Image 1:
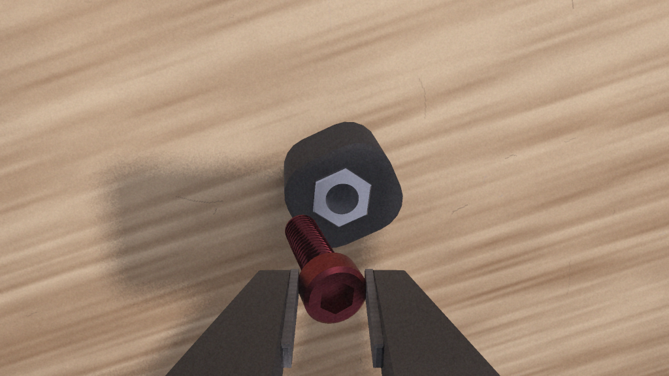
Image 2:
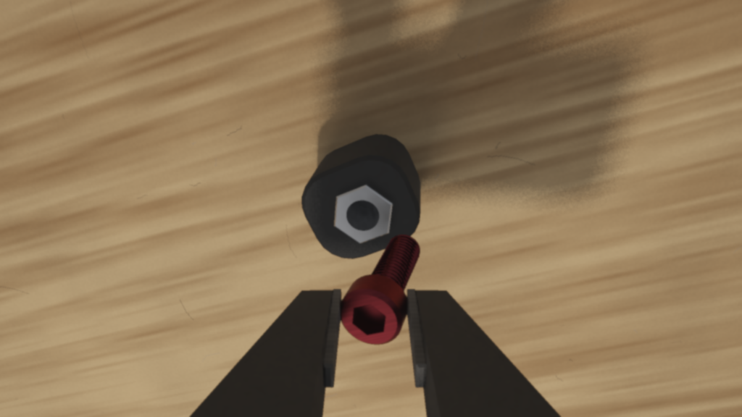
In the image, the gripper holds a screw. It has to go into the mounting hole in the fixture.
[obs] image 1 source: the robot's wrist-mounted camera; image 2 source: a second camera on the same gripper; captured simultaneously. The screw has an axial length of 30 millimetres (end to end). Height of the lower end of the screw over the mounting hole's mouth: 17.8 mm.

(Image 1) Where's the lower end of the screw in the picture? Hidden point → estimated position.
(300, 229)
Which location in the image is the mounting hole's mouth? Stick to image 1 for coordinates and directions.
(342, 199)
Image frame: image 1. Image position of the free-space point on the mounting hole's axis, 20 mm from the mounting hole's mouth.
(352, 232)
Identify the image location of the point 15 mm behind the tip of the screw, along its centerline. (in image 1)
(316, 259)
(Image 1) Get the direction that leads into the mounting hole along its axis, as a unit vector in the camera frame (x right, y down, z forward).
[-0.09, -0.38, 0.92]
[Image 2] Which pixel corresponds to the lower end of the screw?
(404, 248)
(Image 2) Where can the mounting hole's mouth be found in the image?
(362, 215)
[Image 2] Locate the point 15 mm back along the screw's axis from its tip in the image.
(388, 280)
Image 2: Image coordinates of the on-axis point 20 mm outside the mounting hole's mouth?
(353, 249)
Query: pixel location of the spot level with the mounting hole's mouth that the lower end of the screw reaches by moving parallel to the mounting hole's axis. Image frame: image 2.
(406, 218)
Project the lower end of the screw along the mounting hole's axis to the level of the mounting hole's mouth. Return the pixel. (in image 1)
(298, 199)
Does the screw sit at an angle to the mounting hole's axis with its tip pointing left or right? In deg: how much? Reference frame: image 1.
11.1° left
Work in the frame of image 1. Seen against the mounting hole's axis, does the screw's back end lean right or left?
Right
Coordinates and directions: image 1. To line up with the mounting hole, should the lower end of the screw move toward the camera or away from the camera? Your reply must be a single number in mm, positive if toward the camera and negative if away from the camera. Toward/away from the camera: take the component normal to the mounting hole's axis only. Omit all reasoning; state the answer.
-2.3
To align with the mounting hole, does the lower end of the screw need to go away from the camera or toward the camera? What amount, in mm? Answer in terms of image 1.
2.3 mm away
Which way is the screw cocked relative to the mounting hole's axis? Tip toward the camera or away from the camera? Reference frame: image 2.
Toward
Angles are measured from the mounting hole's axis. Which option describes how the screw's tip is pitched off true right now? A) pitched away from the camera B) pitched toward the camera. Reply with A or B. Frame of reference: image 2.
B
